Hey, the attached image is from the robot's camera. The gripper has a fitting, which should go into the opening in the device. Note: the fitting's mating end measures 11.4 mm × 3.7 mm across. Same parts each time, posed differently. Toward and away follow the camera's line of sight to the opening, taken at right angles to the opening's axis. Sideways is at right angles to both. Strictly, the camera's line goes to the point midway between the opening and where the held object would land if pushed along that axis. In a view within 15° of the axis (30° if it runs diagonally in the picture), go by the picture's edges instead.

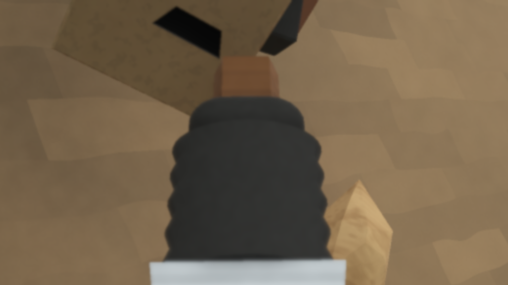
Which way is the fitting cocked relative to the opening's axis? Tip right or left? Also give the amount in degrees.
left, 1°

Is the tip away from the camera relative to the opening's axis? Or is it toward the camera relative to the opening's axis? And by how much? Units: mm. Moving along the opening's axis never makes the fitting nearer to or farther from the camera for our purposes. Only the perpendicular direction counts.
away, 3.0 mm

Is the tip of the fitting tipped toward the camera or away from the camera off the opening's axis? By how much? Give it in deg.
toward, 7°

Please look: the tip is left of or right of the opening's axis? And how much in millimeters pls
right, 9.7 mm

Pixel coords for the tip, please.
[246, 64]

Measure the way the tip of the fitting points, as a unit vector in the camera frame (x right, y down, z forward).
[-0.03, -0.76, 0.65]

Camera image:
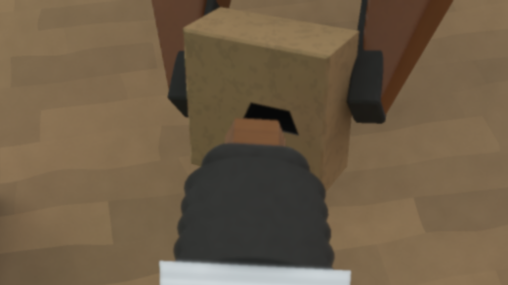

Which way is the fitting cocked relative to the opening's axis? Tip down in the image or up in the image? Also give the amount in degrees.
up, 20°

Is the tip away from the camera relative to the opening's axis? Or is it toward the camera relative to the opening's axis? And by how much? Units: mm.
toward, 5.2 mm

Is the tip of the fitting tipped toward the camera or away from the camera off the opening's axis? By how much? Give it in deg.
away, 19°

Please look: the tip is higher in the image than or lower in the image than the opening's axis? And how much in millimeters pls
higher, 0.3 mm

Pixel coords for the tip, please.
[256, 127]

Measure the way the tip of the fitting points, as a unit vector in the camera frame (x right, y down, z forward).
[-0.01, -0.59, 0.81]

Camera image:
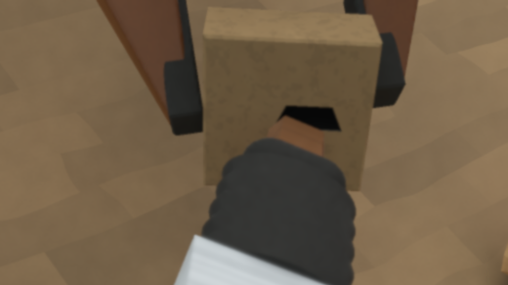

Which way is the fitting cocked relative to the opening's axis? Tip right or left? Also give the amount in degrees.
right, 7°

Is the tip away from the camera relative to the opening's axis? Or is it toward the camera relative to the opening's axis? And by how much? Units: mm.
away, 0.5 mm

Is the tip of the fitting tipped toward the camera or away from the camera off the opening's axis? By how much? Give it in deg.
away, 1°

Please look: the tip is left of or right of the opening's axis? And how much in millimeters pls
left, 1.7 mm

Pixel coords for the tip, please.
[300, 131]

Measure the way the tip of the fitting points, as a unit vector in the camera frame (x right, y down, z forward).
[0.11, -0.58, 0.81]

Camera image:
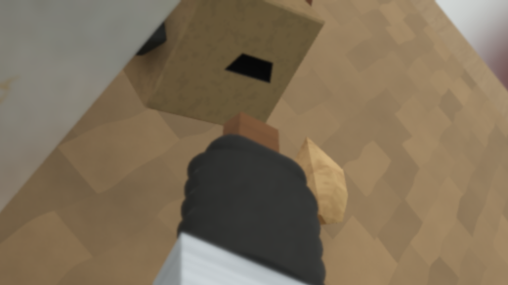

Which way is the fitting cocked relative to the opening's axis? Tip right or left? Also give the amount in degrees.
right, 15°

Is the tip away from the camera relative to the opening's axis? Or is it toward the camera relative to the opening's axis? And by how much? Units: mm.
toward, 12.9 mm

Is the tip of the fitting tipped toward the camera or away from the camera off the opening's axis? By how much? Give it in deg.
away, 24°

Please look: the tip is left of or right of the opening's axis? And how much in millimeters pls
left, 7.0 mm

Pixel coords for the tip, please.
[255, 127]

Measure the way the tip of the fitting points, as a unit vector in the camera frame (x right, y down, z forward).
[-0.01, -0.59, 0.81]

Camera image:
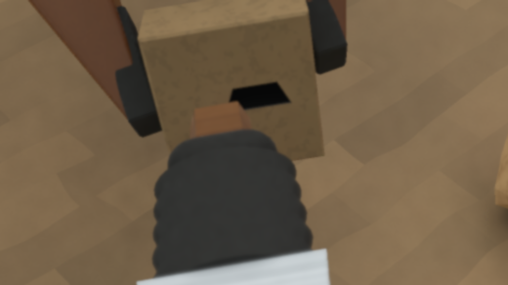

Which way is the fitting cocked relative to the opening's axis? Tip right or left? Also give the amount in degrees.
left, 3°

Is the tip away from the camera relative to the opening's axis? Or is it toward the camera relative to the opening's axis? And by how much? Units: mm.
toward, 2.2 mm

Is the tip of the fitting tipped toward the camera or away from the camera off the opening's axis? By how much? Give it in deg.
toward, 2°

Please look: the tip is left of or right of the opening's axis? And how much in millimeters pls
left, 7.6 mm

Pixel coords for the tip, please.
[217, 113]

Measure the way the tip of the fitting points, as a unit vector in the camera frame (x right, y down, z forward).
[-0.11, -0.63, 0.77]

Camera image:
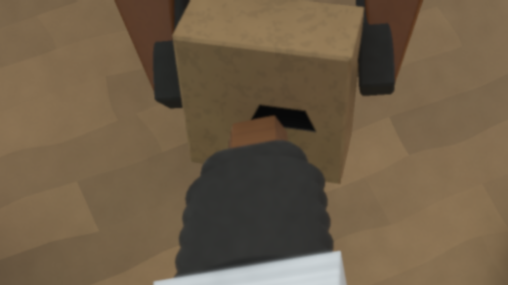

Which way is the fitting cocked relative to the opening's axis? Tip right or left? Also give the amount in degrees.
left, 9°

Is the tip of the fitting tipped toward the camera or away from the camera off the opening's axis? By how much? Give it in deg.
away, 18°

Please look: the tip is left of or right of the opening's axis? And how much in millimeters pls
left, 4.2 mm

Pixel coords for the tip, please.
[255, 127]

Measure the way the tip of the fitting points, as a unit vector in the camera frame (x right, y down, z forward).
[-0.01, -0.59, 0.81]

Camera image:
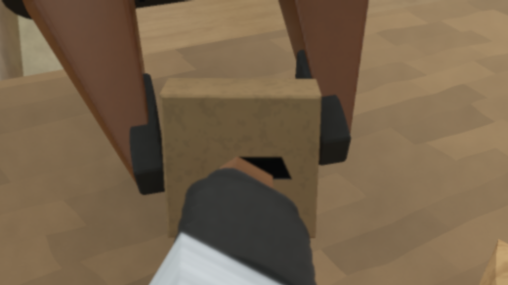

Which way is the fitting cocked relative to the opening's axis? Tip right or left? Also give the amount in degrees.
0°

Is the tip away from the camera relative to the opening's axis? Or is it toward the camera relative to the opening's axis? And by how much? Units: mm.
toward, 2.2 mm

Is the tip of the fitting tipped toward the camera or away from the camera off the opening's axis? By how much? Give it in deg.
toward, 2°

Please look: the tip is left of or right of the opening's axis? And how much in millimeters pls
left, 2.1 mm

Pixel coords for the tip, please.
[249, 173]

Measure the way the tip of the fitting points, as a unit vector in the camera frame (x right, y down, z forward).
[-0.02, -0.45, 0.89]
